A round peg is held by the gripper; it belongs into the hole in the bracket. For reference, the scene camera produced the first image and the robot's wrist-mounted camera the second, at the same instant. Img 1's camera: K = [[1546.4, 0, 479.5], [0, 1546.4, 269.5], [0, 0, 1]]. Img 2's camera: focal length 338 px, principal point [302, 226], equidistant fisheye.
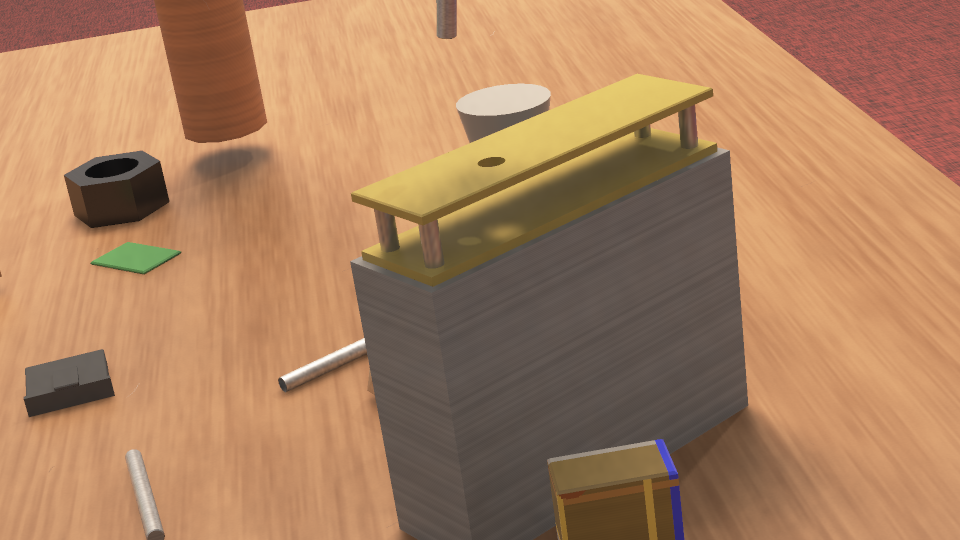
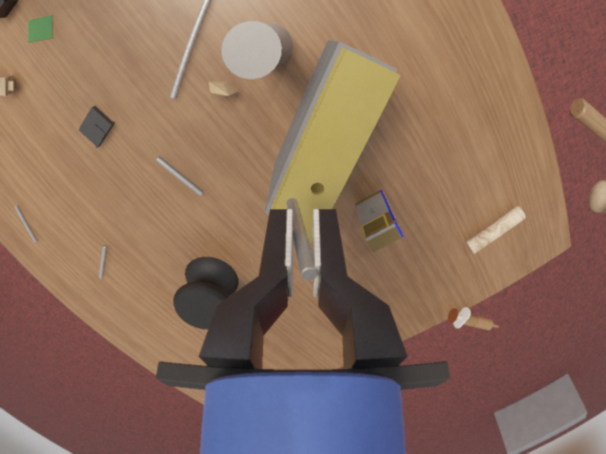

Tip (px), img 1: [446, 36]
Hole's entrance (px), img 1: [491, 161]
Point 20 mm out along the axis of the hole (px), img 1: [481, 88]
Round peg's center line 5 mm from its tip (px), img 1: [446, 17]
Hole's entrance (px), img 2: [317, 188]
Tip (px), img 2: [292, 203]
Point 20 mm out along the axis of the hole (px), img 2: [319, 206]
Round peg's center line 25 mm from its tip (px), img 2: [298, 231]
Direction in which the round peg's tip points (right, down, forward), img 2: [-0.13, -0.49, 0.86]
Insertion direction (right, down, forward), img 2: [0.00, -0.53, 0.84]
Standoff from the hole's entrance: 3.1 cm
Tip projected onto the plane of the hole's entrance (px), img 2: [293, 174]
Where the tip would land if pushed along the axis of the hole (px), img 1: [463, 148]

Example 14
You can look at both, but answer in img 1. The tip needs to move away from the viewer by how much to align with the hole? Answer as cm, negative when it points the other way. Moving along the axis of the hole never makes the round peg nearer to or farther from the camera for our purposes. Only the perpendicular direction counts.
-1.3
